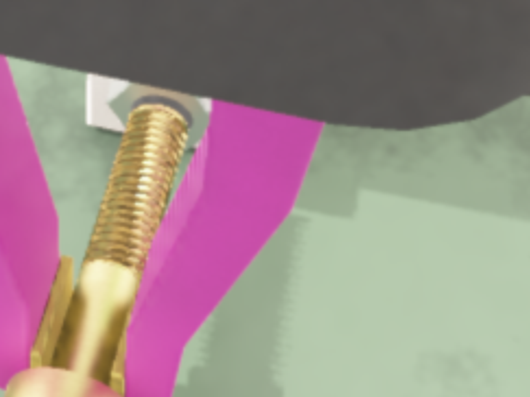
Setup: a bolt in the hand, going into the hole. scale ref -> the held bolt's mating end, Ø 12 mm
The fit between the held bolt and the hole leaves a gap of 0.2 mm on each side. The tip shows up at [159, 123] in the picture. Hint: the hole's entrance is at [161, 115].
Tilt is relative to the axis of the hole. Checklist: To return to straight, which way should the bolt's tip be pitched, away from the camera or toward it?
The tip should be pitched 1.8° toward the camera.
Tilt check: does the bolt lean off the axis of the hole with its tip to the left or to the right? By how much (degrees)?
right, 0.7 degrees
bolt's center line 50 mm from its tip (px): [93, 337]
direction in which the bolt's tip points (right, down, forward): [0.33, -0.69, 0.65]
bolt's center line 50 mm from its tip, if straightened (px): [95, 343]
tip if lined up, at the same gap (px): [159, 123]
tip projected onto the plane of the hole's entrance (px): [161, 115]
